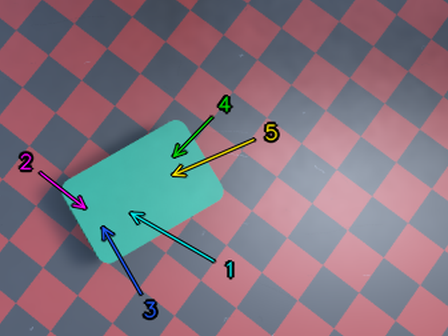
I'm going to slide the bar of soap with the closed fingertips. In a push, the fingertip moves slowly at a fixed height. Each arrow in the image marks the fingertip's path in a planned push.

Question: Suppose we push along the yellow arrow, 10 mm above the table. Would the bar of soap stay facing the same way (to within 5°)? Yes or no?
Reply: Yes
